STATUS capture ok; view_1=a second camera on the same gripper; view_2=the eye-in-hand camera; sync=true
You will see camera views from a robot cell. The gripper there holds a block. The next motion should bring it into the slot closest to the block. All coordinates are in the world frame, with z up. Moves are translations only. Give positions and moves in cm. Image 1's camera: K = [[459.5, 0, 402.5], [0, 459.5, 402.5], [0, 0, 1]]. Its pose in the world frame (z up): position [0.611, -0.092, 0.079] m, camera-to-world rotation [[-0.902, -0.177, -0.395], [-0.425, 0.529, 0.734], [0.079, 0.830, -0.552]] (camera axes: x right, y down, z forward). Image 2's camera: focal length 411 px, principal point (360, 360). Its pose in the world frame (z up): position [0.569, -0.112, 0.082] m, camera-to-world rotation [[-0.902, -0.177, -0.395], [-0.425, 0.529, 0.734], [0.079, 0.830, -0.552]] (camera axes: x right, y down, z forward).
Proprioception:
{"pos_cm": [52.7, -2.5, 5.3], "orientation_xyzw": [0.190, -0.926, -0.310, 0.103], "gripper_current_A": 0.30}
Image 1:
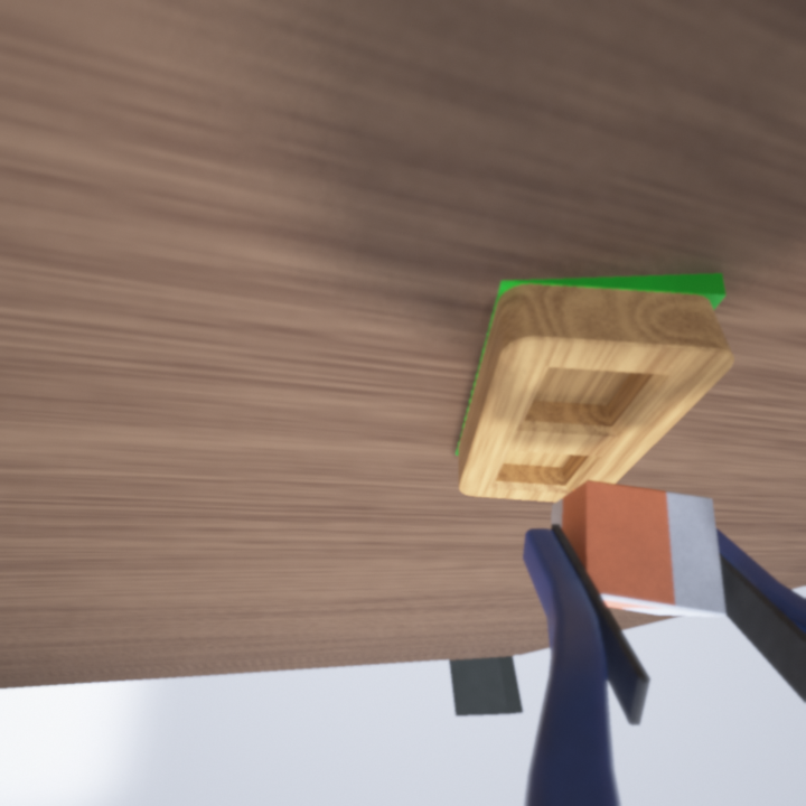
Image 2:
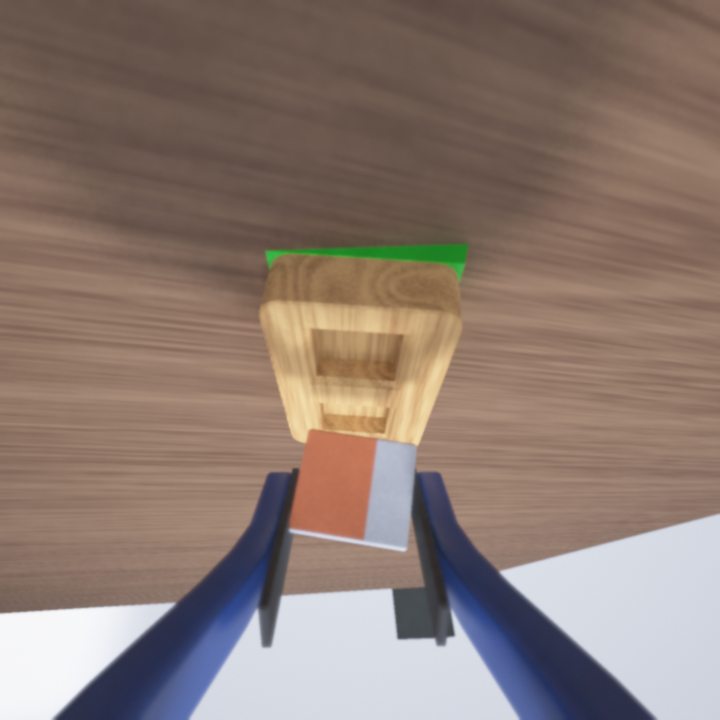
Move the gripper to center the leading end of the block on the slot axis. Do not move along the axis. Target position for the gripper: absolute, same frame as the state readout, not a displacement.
[52.9, -2.2, 5.3]

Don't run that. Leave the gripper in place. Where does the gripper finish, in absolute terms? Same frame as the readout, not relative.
[52.7, -2.5, 5.3]
